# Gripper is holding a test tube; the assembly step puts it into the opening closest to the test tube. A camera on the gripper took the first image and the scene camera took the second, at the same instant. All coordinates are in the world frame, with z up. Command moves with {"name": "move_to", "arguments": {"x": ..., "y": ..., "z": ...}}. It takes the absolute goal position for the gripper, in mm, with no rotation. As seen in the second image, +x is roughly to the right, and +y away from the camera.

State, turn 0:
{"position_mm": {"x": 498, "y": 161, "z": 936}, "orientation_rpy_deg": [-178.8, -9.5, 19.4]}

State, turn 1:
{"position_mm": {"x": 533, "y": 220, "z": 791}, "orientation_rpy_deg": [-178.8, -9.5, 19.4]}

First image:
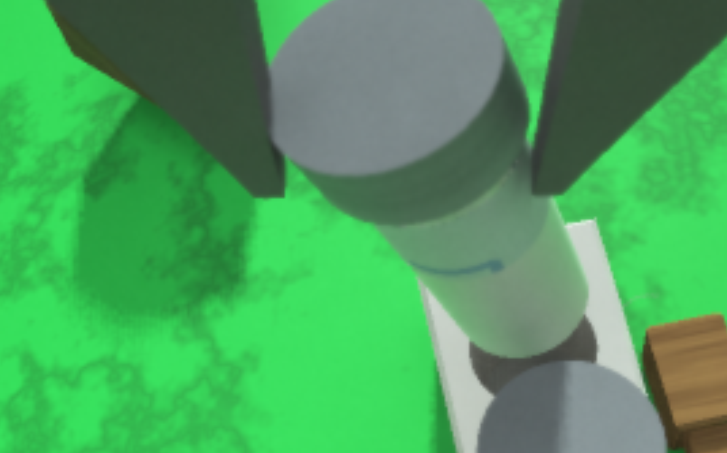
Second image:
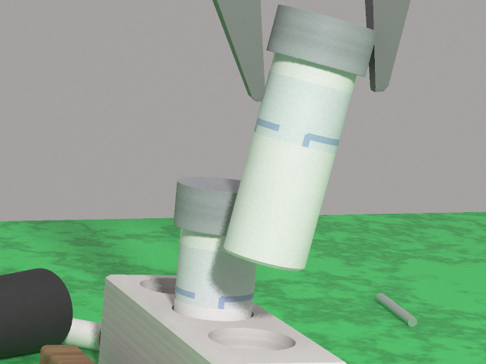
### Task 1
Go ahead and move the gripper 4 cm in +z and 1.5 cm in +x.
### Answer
{"name": "move_to", "arguments": {"x": 548, "y": 220, "z": 831}}
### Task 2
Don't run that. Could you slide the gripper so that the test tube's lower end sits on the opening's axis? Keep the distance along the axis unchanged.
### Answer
{"name": "move_to", "arguments": {"x": 532, "y": 220, "z": 791}}
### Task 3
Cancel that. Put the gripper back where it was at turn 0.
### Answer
{"name": "move_to", "arguments": {"x": 498, "y": 161, "z": 936}}
